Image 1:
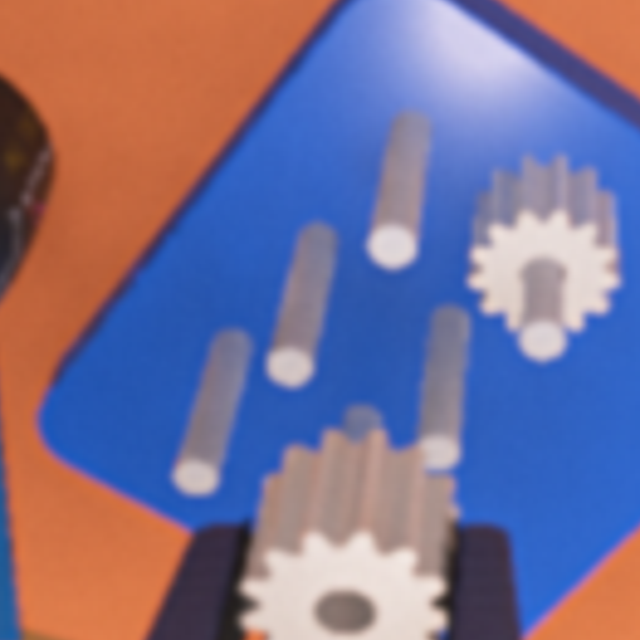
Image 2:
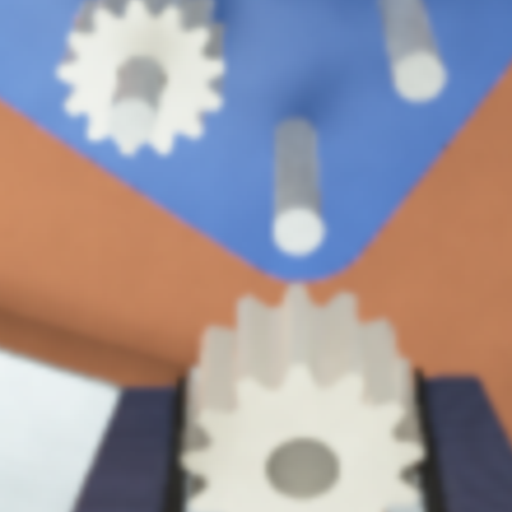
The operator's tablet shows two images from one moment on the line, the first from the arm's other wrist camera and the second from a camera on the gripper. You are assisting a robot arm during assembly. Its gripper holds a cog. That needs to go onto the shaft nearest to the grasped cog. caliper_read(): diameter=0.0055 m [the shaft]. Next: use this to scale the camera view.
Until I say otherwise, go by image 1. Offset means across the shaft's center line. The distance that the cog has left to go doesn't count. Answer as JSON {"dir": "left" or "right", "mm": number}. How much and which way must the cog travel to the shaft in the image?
{"dir": "left", "mm": 1.0}

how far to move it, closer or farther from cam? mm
closer, 3.7 mm
